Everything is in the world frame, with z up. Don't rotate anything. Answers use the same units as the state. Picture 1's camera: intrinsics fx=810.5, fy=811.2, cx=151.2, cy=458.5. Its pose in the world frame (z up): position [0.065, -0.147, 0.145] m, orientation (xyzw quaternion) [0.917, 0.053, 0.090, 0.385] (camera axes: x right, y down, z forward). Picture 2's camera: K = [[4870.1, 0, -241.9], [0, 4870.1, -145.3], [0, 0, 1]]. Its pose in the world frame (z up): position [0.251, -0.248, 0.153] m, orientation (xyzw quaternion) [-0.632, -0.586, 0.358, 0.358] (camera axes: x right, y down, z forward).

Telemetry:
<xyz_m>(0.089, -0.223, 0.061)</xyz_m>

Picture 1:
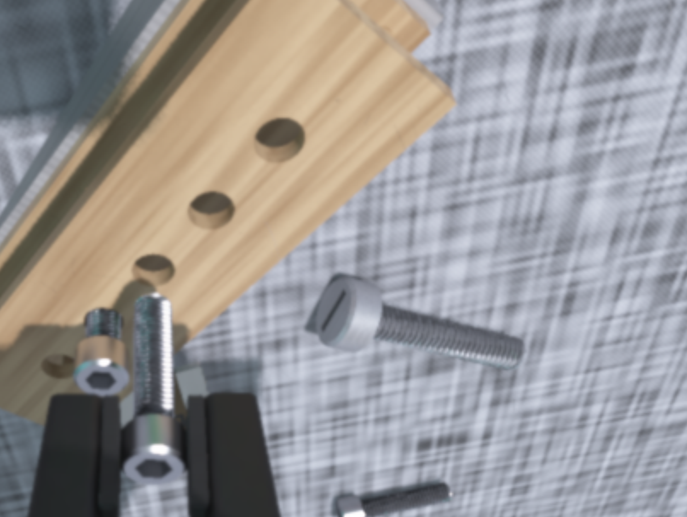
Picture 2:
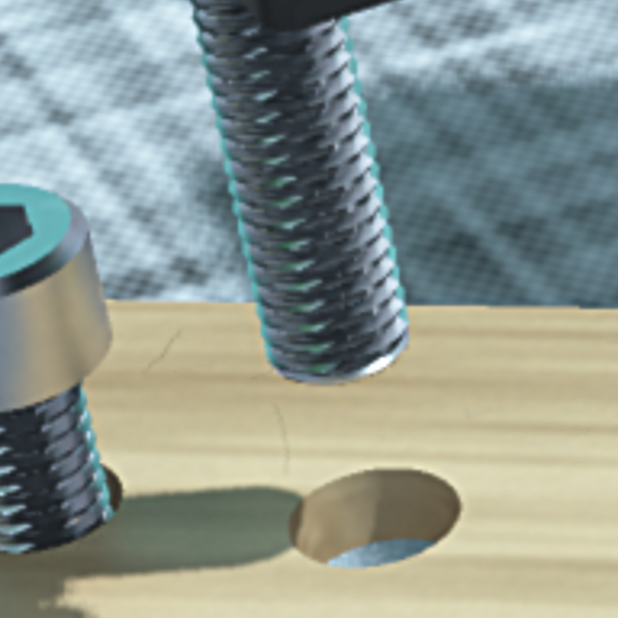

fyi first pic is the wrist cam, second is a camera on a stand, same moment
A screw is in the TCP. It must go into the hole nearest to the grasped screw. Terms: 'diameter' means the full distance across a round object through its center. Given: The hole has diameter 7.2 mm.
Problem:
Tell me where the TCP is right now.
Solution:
(0.089, -0.223, 0.061)
